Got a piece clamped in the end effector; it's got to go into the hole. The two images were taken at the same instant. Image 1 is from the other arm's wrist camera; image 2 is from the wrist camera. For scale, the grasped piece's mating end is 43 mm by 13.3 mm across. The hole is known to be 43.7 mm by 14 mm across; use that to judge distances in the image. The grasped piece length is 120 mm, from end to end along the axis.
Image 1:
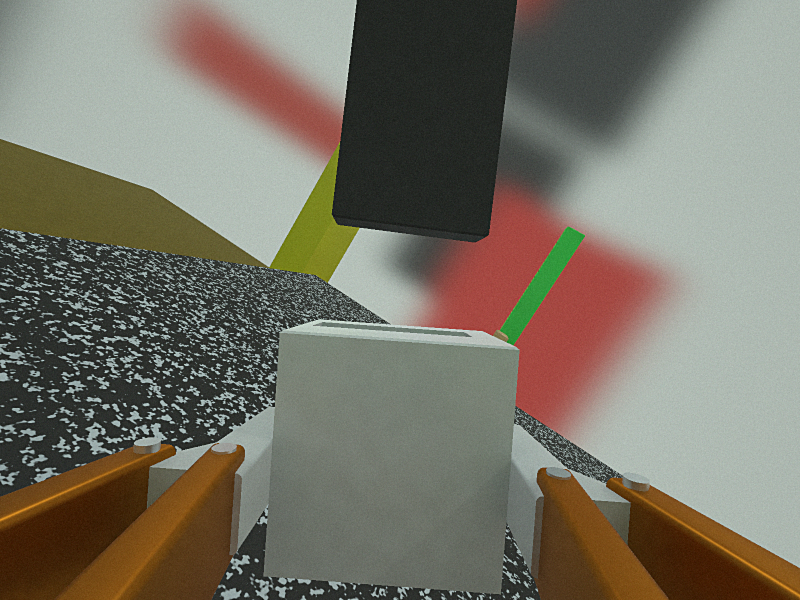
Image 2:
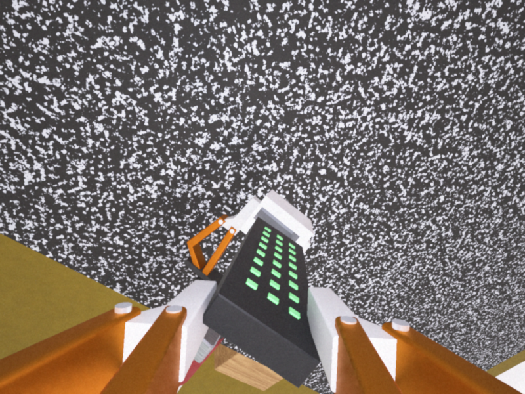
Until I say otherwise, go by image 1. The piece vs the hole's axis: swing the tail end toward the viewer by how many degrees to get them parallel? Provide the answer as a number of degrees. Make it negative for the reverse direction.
0.5

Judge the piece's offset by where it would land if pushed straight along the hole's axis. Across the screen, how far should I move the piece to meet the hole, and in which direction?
2.5 mm to the left

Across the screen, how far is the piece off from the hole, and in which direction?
2.5 mm to the right

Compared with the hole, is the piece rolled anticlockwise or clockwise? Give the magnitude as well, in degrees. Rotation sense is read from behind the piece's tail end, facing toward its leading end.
Anticlockwise, 4.0°

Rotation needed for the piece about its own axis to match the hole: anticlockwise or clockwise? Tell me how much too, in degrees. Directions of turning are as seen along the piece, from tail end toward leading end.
Clockwise, 4.0°

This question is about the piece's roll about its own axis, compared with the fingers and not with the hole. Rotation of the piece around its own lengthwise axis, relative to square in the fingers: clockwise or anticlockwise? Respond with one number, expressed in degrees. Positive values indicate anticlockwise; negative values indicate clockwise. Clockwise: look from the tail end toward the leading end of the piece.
-30.9

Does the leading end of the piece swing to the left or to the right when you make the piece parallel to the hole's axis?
Right

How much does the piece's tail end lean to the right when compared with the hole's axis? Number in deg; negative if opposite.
2.7
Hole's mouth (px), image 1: [393, 329]
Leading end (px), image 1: [408, 230]
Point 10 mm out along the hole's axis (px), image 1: [395, 294]
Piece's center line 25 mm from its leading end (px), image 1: [419, 143]
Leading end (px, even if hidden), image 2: [275, 237]
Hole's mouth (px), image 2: [276, 227]
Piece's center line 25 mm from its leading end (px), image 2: [273, 248]
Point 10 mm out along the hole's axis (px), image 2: [275, 230]
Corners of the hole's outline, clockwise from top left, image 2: [262, 206], [300, 236], [290, 248], [252, 218]
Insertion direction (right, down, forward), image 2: [0.14, -0.13, 0.98]
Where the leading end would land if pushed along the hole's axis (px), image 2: [278, 229]
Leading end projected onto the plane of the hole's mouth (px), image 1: [401, 329]
